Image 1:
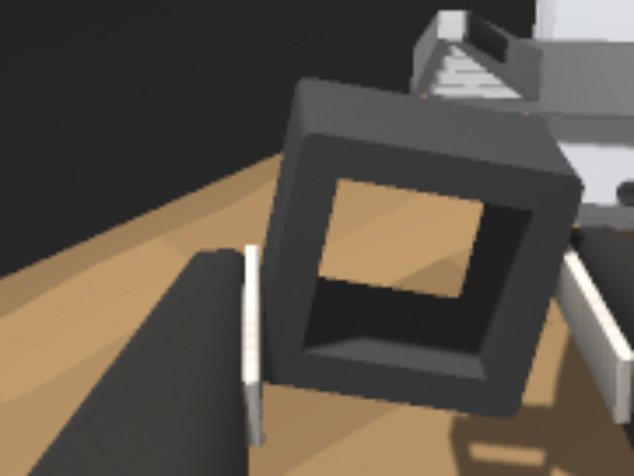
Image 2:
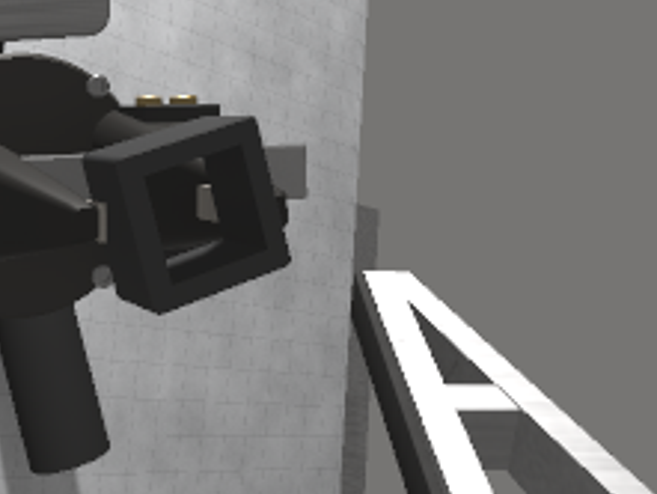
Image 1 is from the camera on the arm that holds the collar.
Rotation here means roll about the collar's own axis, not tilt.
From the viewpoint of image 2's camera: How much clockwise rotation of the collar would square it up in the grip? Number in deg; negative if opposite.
14.1
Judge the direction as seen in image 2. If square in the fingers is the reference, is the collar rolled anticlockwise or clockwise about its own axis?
Anticlockwise
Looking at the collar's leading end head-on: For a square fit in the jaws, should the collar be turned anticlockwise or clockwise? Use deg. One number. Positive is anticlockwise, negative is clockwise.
-14.1
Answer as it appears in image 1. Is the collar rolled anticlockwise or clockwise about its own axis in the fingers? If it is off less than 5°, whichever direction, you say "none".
Clockwise
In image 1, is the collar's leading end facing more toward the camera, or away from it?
Away
